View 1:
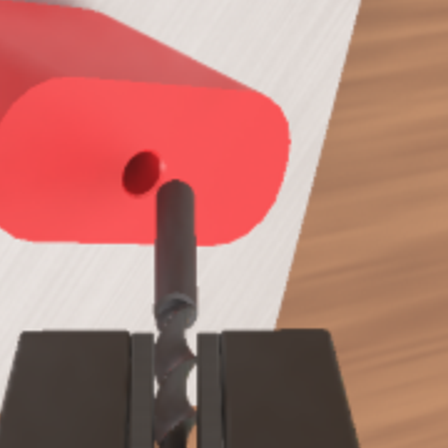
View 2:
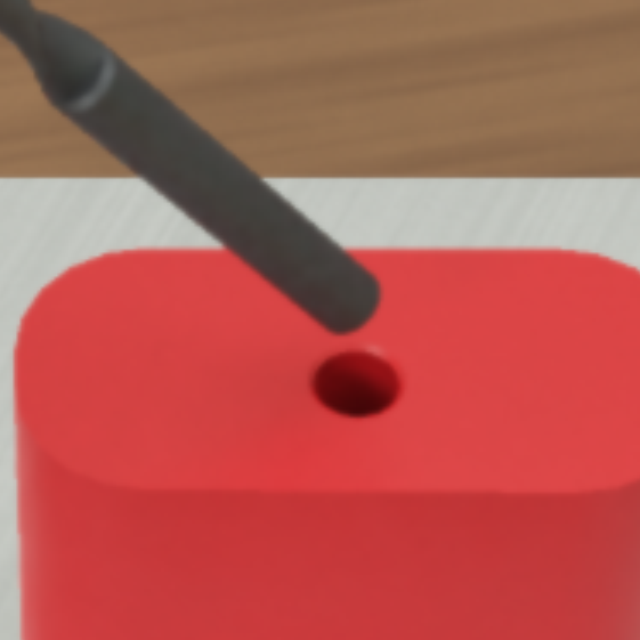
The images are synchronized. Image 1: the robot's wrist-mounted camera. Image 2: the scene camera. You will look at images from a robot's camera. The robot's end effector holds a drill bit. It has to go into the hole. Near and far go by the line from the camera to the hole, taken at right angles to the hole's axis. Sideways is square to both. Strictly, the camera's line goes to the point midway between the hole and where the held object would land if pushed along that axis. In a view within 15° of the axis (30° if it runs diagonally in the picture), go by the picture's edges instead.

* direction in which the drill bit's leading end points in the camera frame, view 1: [-0.03, -0.37, 0.93]
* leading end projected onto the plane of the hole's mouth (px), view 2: x=346, y=381

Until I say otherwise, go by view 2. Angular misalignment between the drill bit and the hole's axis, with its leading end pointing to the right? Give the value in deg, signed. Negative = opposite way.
32

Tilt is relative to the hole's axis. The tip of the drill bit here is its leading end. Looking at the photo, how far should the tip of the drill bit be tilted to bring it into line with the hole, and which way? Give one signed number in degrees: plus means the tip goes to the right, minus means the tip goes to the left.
-32°

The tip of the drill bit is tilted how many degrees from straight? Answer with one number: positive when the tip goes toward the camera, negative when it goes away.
-13°
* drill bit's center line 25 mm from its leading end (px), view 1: x=175, y=292
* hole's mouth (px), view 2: x=357, y=380
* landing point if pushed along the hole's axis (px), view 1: x=139, y=174
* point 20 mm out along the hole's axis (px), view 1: x=246, y=235
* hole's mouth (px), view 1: x=143, y=174
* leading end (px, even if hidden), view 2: x=353, y=305
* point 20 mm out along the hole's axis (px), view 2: x=376, y=164
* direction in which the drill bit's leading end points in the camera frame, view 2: [0.61, 0.37, 0.70]
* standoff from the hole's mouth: 7 mm
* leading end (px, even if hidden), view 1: x=175, y=196

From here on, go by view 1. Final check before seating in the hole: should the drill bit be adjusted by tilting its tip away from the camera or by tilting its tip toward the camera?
It should be adjusted by tilting its tip 29° toward the camera.

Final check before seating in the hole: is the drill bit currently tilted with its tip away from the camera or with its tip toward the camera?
It is tilted with its tip 29° away from the camera.

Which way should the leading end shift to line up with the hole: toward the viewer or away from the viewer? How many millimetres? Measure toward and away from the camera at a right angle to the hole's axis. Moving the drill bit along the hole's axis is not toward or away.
1 mm away
